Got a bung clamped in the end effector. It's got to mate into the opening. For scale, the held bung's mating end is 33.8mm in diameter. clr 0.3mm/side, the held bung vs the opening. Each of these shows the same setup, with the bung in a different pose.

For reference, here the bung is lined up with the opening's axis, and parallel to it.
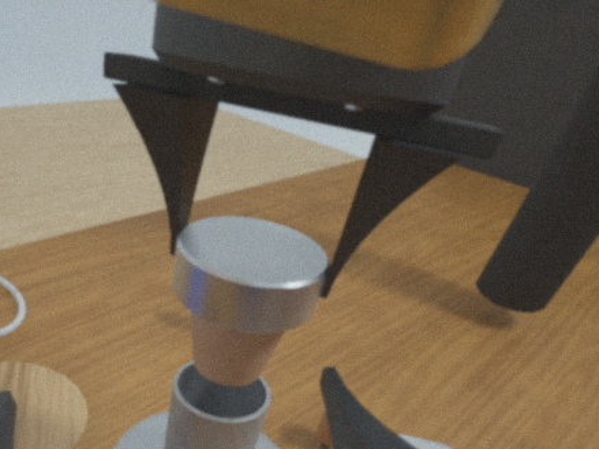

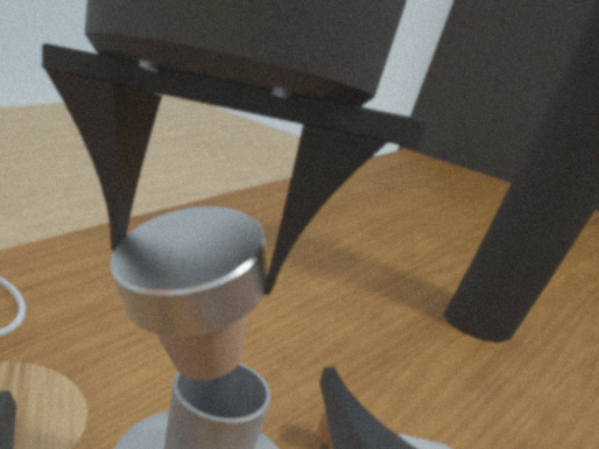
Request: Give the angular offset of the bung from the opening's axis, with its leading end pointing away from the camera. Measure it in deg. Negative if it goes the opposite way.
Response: 8.8
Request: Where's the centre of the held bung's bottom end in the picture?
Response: (207, 355)

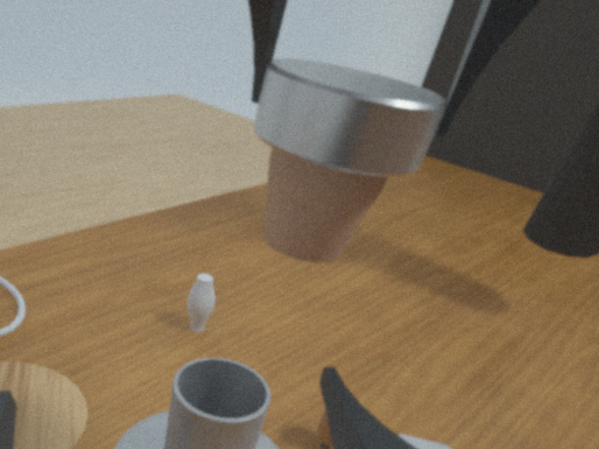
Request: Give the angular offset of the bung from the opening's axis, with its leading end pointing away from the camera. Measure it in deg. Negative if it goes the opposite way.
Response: -0.6
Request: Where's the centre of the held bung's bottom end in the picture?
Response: (301, 244)

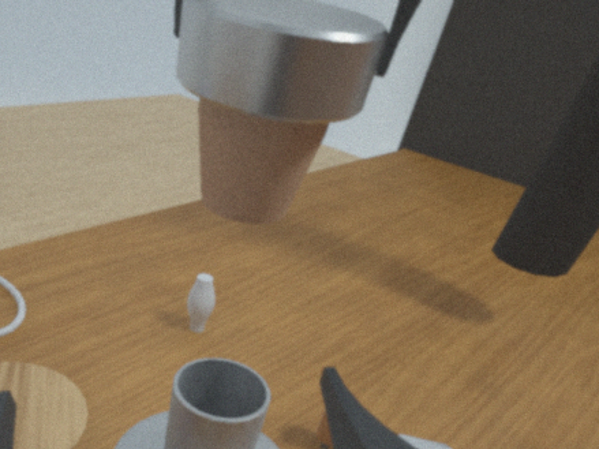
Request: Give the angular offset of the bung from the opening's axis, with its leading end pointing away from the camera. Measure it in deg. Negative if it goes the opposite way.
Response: 4.1
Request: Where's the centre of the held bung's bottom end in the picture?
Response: (243, 203)

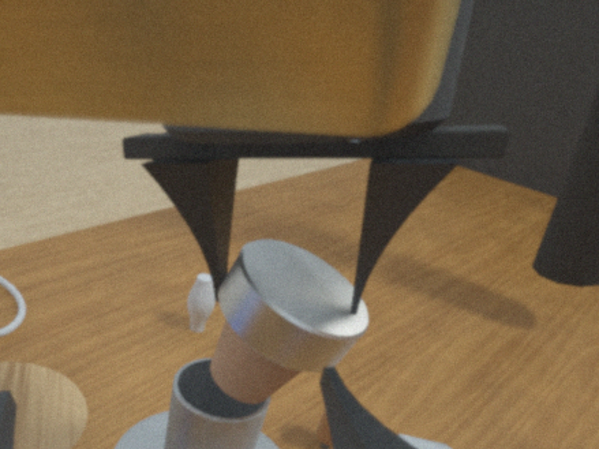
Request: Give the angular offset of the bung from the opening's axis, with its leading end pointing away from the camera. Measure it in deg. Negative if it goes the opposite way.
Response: 2.3
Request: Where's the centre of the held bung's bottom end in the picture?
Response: (240, 377)

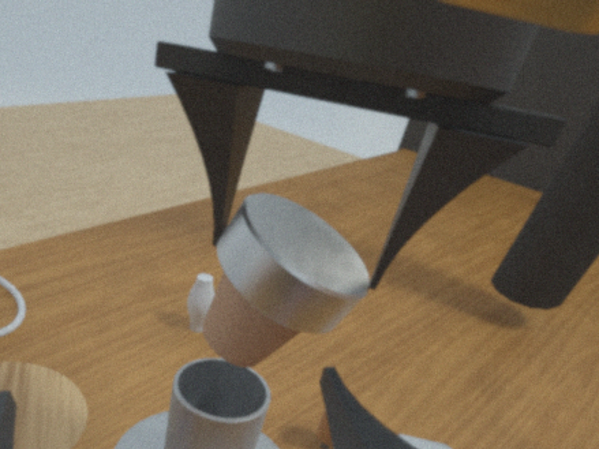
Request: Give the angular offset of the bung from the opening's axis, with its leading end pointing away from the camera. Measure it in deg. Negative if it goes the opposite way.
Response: 2.8
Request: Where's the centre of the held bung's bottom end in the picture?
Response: (232, 340)

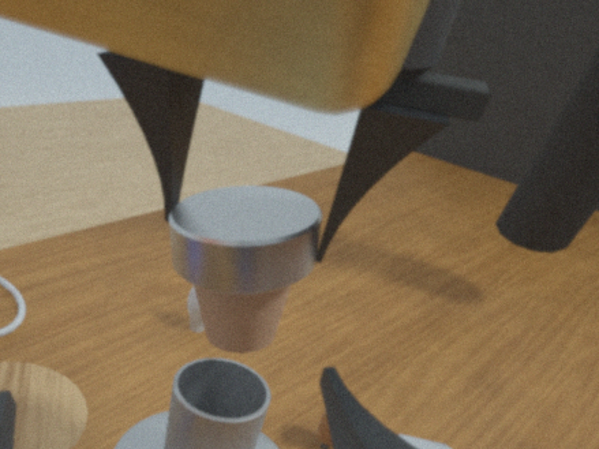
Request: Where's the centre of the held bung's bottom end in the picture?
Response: (240, 333)

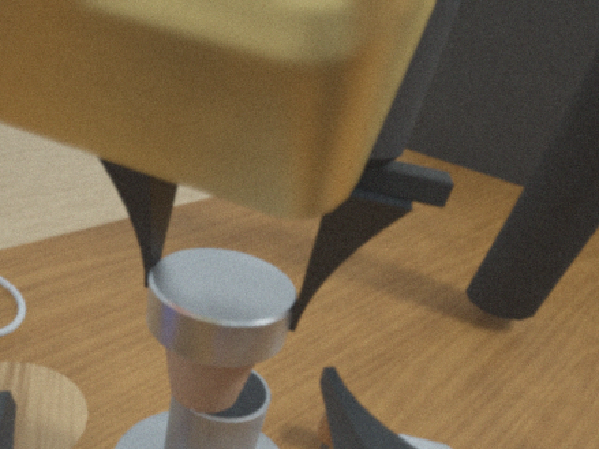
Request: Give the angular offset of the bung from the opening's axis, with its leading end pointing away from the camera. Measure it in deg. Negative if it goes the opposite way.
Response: 0.6
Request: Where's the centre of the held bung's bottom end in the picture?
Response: (203, 389)
